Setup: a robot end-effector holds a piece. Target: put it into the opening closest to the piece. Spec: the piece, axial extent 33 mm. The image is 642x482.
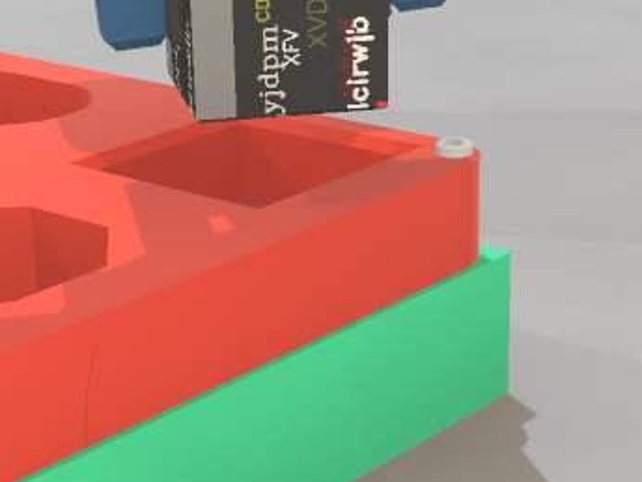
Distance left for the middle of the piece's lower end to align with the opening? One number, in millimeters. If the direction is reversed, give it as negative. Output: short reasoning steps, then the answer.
Lower end at (274, 92), opening at (247, 154)
Gap along the axis ≈ 10.9 mm
Pushed straight in, it lands at (276, 161)
Its miss has a component of 29.1 px right
Scale that way ≈ 6.39 px/mm
Offset = 29.1 / 6.39 = 4.6 mm
Answer: +4.6
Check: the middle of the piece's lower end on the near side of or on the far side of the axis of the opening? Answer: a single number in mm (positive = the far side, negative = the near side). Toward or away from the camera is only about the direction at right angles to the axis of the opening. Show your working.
Lower end at (274, 92), opening at (247, 154)
Gap along the axis ≈ 10.9 mm
Pushed straight in, it lands at (276, 161)
Its miss has a component of 7.6 px to the near side
Scale that way ≈ 1.8 px/mm
Offset = 7.6 / 1.8 = 4.2 mm
Answer: -4.2
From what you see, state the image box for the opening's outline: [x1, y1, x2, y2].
[84, 112, 407, 203]
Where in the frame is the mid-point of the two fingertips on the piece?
(277, 23)
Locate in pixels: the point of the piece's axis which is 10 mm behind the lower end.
(272, 26)
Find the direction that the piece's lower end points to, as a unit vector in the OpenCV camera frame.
[0.01, 0.90, 0.44]
